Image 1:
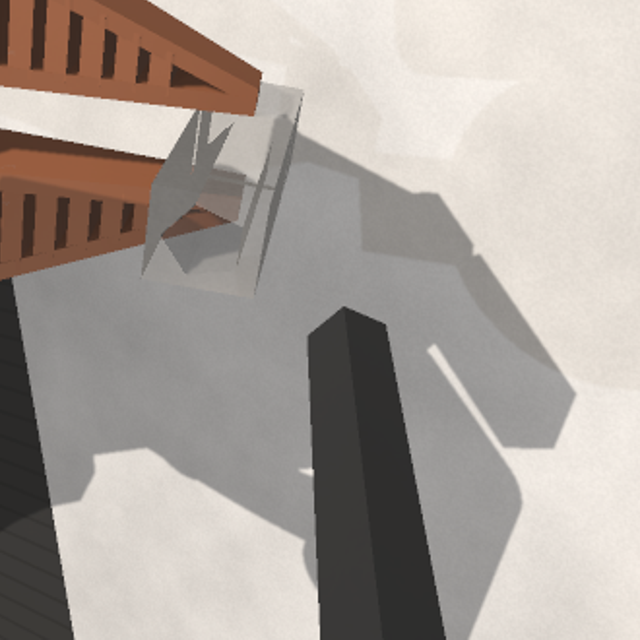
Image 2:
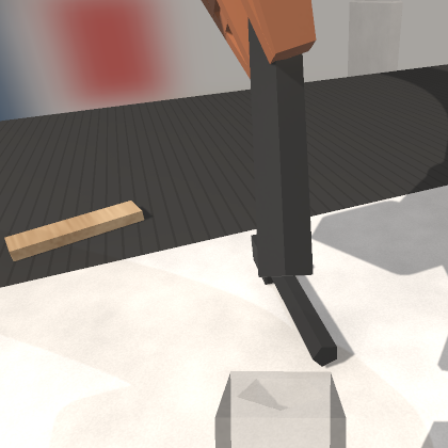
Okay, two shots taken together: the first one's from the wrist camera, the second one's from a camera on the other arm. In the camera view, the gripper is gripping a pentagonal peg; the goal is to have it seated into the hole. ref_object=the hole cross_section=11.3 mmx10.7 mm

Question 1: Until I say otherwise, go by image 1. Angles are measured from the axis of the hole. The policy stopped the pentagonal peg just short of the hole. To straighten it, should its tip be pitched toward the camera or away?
Its tip should be pitched toward the camera.
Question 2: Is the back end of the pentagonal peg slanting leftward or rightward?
It slants rightward.
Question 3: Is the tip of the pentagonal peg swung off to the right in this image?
No.
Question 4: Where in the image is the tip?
x=347, y=340
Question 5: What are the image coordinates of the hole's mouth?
x=204, y=242
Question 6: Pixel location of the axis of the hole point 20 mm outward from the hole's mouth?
x=162, y=344
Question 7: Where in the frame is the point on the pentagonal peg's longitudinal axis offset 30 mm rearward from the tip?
x=374, y=571
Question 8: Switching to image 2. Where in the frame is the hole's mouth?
x=280, y=391
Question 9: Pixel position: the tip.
x=286, y=276
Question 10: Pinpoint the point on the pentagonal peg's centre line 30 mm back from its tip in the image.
x=278, y=112
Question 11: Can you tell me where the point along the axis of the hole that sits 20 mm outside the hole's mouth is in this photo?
x=280, y=241
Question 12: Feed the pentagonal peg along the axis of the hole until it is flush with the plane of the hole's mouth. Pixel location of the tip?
x=285, y=347
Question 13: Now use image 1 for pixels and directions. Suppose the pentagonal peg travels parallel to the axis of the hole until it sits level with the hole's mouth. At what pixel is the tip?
x=353, y=276
